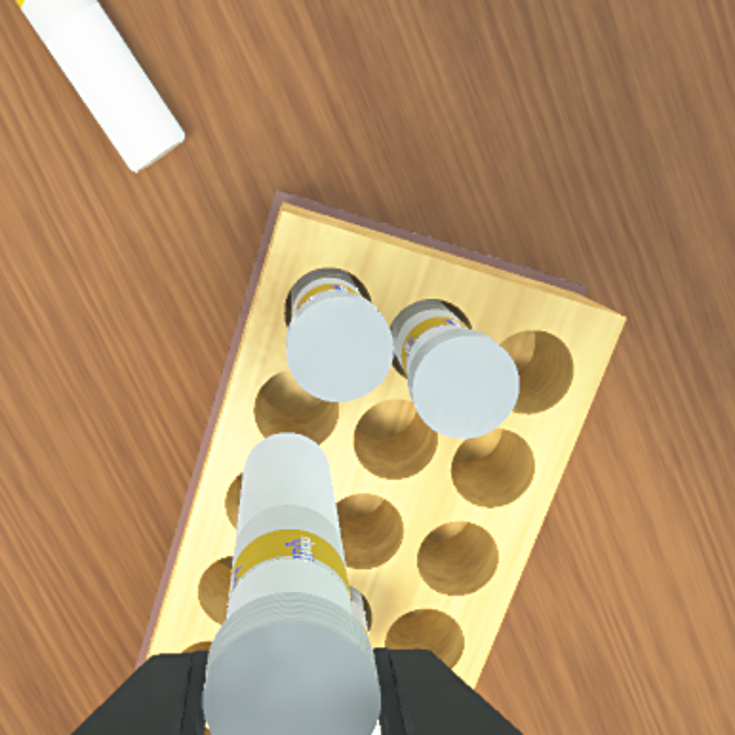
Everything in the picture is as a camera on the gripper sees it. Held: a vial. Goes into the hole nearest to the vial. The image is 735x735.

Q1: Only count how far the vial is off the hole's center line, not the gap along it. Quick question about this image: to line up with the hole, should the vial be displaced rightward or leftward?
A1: It should be displaced rightward.
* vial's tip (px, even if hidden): (286, 472)
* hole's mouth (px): (296, 410)
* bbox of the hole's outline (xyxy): [253, 369, 339, 451]
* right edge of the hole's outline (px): (339, 409)
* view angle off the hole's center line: 16 deg
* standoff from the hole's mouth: 40.9 mm
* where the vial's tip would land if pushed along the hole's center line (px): (285, 411)
